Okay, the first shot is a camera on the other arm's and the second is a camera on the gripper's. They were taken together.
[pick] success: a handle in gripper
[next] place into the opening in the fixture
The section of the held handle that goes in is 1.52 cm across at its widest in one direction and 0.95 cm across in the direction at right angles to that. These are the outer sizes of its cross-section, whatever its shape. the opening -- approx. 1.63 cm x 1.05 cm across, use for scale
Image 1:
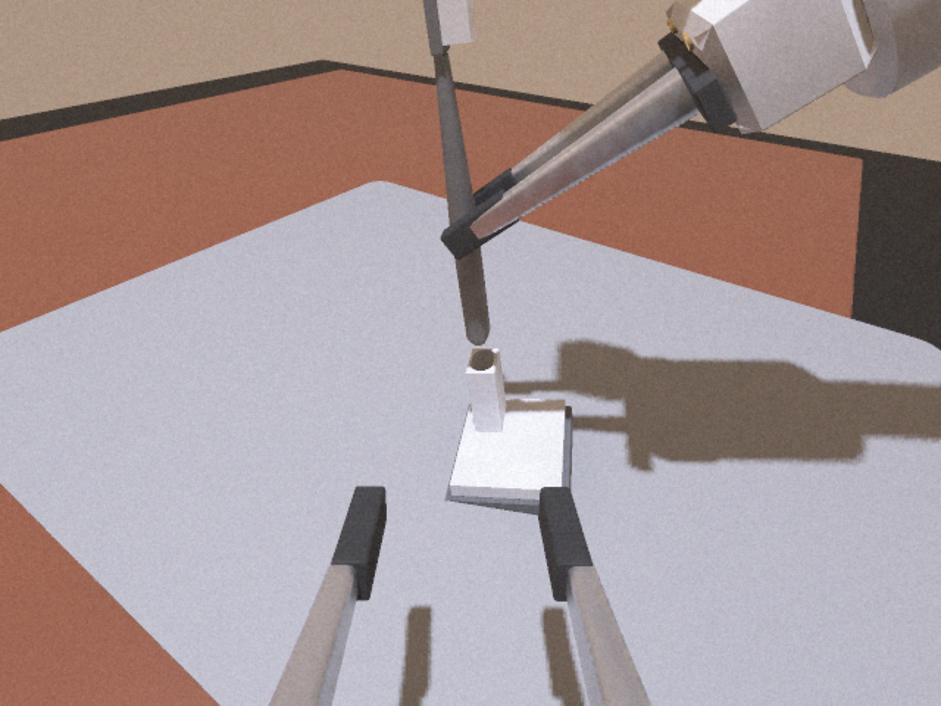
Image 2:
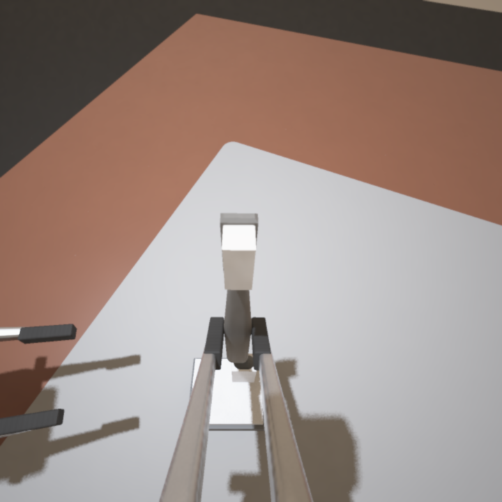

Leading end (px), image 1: x=479, y=339
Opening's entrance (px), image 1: x=482, y=359
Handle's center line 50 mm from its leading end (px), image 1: x=465, y=233
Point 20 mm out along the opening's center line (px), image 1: x=477, y=323
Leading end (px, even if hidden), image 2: x=237, y=357
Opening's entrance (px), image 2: x=243, y=362
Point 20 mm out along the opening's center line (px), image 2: x=244, y=353
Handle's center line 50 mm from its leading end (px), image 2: x=237, y=331
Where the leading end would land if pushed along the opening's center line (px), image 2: x=237, y=363
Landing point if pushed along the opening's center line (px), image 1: x=483, y=366
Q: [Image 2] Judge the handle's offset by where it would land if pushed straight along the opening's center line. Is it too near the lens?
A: Yes
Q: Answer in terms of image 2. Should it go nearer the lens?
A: No
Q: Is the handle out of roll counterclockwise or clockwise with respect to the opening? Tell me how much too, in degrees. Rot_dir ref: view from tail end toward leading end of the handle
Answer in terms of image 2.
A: 0°
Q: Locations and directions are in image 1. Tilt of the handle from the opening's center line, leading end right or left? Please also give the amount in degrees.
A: 0°
